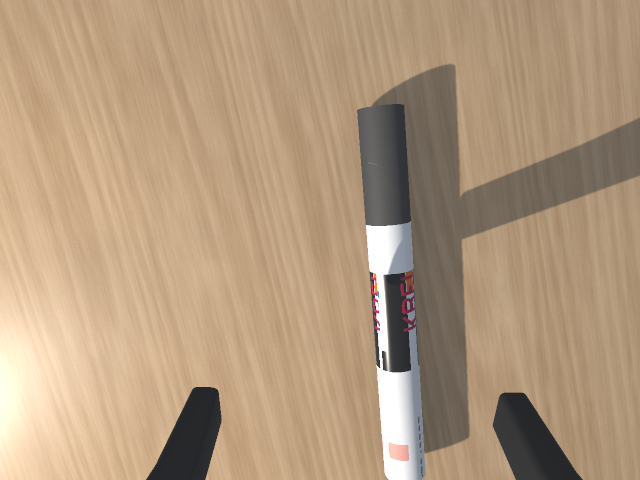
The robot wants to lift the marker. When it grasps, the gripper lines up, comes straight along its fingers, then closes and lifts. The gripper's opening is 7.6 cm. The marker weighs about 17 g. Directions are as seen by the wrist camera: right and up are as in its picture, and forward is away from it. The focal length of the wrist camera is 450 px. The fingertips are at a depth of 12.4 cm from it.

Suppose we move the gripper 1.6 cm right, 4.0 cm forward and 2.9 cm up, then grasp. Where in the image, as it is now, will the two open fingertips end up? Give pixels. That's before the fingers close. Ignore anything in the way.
(289, 286) and (497, 289)

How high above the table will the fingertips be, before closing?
1.0 cm

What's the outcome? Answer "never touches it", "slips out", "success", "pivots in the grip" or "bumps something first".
success
